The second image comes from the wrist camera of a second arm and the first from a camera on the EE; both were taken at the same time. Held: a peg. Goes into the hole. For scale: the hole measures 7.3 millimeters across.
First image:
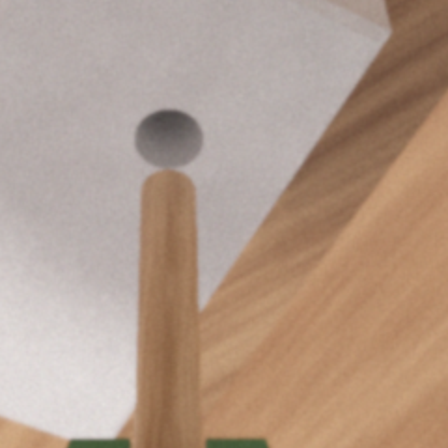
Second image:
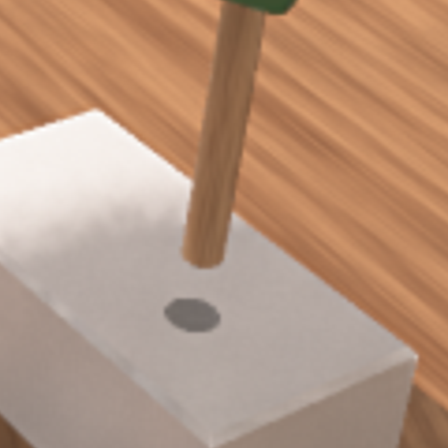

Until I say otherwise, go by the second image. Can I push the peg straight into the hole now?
Yes. It's lined up and straight, so slide it straight in.
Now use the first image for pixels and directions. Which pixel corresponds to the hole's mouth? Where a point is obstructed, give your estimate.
(168, 139)
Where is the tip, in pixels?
(168, 188)
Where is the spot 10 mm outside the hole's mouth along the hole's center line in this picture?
(168, 196)
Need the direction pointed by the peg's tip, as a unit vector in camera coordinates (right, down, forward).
[0.00, -0.72, 0.69]
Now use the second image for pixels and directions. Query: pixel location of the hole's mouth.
(192, 315)
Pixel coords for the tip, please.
(201, 259)
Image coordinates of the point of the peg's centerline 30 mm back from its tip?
(235, 56)
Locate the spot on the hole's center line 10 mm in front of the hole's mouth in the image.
(203, 251)
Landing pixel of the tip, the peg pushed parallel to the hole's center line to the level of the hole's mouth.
(192, 314)
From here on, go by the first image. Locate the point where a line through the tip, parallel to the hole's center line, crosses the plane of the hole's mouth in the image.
(168, 139)
